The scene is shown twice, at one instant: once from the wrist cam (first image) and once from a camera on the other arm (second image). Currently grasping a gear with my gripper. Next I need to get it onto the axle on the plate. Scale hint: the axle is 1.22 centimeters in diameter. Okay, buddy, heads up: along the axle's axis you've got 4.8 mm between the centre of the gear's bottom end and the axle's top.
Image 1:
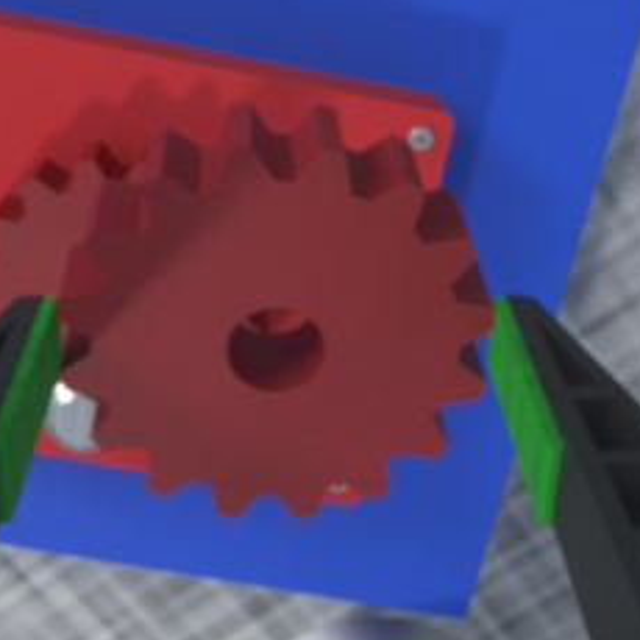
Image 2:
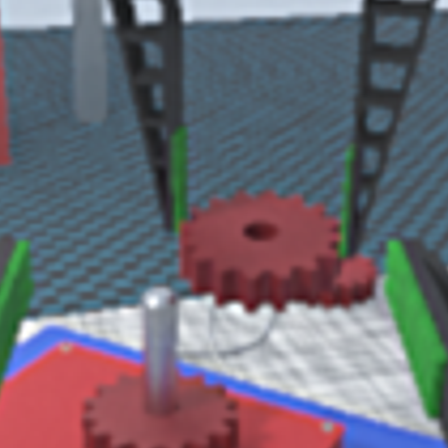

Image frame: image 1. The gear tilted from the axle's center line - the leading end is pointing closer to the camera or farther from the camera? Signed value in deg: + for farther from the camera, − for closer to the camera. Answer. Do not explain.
-9
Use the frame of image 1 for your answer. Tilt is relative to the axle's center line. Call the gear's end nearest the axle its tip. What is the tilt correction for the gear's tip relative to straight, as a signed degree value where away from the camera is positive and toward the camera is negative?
+9°
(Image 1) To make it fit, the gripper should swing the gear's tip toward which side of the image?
Right
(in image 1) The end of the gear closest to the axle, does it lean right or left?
It leans left.
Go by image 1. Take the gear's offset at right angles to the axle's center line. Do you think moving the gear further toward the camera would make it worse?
Yes
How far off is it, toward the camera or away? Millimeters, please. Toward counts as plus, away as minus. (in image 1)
+27.4 mm
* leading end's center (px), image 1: [273, 294]
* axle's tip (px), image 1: [80, 422]
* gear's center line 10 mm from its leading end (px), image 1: [275, 332]
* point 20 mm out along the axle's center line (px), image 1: [59, 488]
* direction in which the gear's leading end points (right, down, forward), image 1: [-0.03, -0.54, 0.84]
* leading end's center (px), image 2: [260, 266]
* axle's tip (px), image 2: [160, 292]
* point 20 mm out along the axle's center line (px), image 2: [160, 238]
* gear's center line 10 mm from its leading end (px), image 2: [260, 242]
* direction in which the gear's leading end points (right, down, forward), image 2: [0.01, 0.82, 0.57]
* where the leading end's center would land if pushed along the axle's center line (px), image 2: [259, 279]
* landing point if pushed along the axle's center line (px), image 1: [273, 282]
